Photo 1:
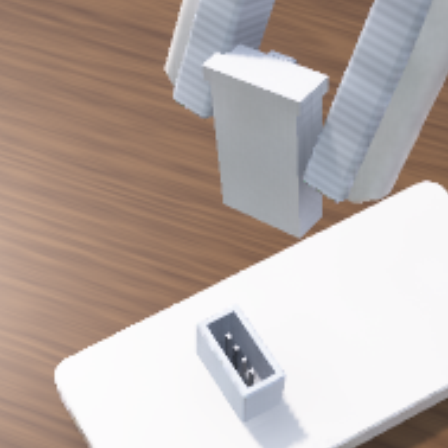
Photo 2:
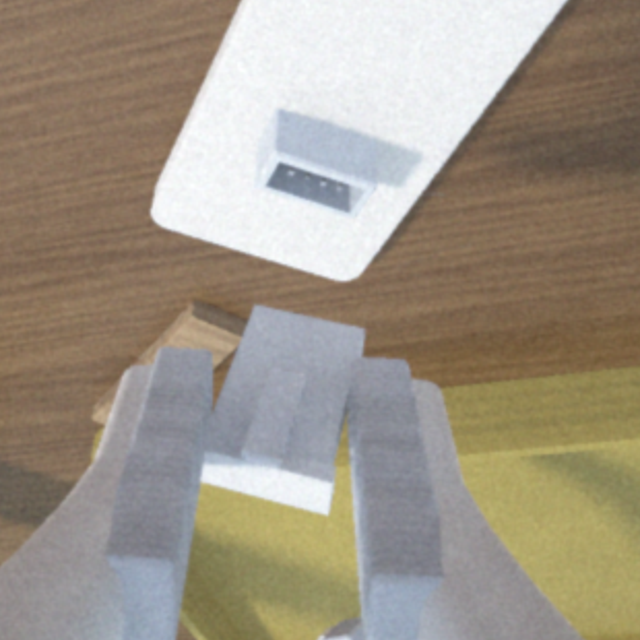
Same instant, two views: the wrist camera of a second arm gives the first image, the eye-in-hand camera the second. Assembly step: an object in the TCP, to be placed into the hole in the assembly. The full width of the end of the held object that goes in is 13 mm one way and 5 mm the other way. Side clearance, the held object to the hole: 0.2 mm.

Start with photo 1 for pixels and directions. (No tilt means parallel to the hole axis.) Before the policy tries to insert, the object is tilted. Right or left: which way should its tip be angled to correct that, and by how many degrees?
Left, 8 degrees

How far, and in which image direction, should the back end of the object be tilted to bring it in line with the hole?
8° to the right

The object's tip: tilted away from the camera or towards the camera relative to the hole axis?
towards

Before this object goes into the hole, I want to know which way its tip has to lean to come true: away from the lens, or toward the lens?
Away from the lens

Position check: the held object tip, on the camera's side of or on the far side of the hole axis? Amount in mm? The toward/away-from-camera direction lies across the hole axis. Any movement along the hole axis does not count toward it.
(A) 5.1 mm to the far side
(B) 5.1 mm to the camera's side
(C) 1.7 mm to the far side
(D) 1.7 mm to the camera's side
A

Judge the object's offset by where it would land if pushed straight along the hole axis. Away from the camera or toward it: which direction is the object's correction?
Toward the camera.

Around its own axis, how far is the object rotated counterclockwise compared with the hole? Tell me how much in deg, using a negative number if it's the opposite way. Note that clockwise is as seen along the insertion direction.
21

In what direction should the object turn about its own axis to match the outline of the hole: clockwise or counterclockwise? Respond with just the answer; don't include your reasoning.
clockwise

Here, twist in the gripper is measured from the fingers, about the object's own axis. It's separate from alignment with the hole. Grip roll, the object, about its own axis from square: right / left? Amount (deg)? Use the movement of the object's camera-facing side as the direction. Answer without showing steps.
left, 1°
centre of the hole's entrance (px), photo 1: (240, 348)
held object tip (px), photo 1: (272, 211)
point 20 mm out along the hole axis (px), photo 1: (246, 280)
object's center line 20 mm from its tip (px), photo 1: (264, 81)
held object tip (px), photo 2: (308, 329)
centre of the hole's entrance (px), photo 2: (315, 188)
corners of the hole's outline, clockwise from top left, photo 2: (278, 161), (366, 190), (349, 213), (264, 186)
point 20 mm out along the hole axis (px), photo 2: (313, 298)
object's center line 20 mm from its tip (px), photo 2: (263, 468)
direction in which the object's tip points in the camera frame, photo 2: [0.29, -0.62, 0.73]
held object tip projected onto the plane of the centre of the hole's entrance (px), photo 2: (312, 158)
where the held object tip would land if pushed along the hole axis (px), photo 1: (259, 322)

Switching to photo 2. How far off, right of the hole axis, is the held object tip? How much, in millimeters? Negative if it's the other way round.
-0.5

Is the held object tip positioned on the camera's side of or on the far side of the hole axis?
camera's side

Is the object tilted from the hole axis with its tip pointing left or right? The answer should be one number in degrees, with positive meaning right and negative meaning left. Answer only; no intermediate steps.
12

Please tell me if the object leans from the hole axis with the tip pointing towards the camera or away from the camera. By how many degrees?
away, 6°

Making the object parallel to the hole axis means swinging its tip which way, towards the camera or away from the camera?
towards
